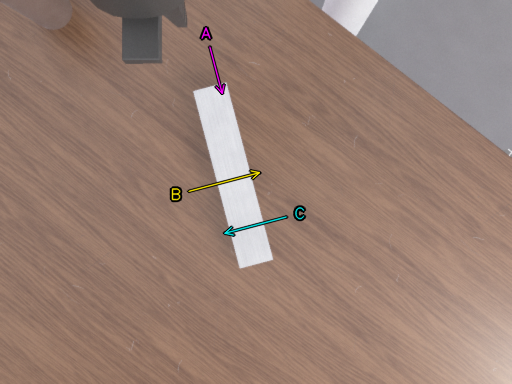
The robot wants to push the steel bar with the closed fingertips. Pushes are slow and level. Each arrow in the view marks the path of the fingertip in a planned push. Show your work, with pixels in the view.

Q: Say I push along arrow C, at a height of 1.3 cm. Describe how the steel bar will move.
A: Center of mass: (233, 175)
Path: (286, 217) to (225, 233)
Looking along the push, its line passes 6.0 cm left of the center of mass.
Pushing on the left turns it clockwise.
Answer: It slides, and turns clockwise by about 25° (seen from above).
